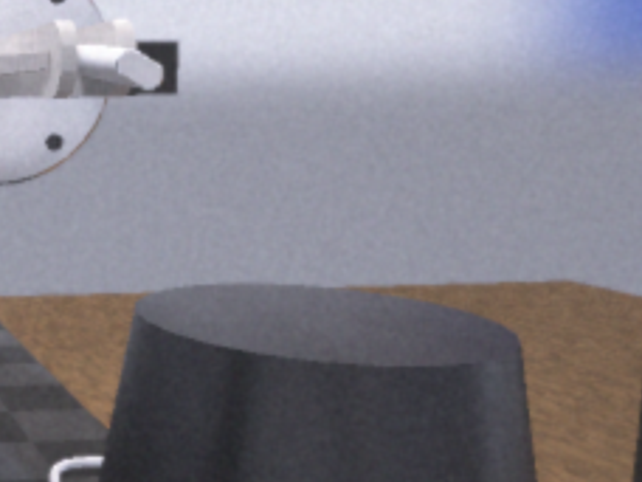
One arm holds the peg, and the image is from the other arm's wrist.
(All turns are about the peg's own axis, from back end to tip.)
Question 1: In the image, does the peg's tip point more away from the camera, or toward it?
Toward

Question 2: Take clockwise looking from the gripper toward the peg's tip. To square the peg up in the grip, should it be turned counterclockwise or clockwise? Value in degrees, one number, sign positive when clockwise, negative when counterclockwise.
31
